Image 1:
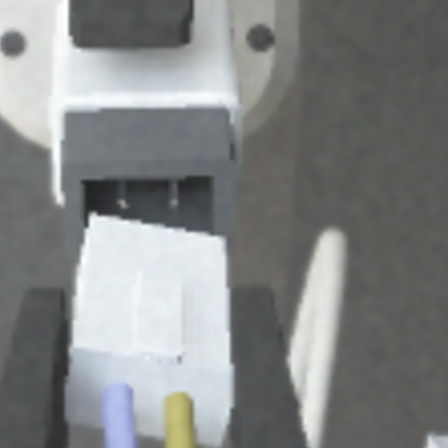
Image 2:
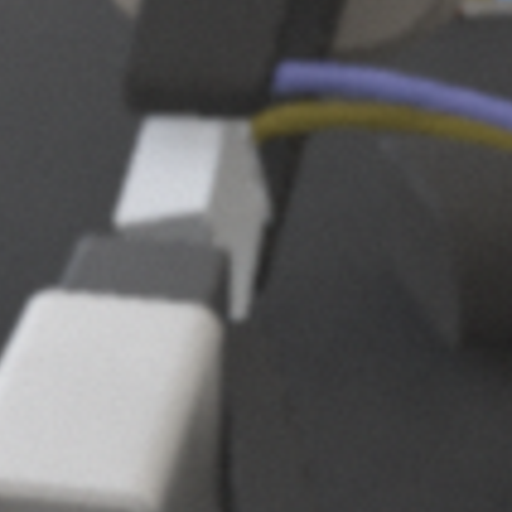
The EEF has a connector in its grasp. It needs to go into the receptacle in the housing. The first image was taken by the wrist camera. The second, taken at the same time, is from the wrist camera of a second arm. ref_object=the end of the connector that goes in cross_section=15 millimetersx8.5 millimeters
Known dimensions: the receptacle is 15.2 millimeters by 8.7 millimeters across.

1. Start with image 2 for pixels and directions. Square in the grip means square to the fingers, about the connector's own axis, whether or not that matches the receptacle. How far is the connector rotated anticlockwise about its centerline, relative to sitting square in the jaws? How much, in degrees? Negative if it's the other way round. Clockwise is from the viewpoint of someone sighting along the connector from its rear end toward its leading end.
-13
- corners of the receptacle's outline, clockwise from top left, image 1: (81, 179), (214, 176), (214, 239), (84, 242)
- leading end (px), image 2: (178, 284)
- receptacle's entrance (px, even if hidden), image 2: (157, 337)
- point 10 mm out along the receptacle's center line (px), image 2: (178, 283)
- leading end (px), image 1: (150, 257)

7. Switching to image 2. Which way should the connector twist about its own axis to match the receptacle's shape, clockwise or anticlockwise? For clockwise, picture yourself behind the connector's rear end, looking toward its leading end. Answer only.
anticlockwise
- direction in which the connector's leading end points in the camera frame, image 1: [-0.02, -0.53, 0.85]
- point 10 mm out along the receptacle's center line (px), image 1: (150, 257)
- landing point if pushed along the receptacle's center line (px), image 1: (148, 210)
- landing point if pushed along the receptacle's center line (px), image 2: (157, 337)
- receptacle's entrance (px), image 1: (148, 209)
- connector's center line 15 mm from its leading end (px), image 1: (149, 327)

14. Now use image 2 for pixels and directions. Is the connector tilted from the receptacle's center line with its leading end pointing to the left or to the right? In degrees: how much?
4 deg right

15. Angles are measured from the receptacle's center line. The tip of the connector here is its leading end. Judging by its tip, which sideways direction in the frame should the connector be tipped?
Left

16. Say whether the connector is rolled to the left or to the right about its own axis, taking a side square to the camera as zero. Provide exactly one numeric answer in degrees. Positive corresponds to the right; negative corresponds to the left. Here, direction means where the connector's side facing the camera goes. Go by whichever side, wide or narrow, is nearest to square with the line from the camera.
-25
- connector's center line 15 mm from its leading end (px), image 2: (196, 208)
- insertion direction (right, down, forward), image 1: [-0.04, -0.59, 0.81]

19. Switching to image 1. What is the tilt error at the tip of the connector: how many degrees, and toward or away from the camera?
4° away from the camera
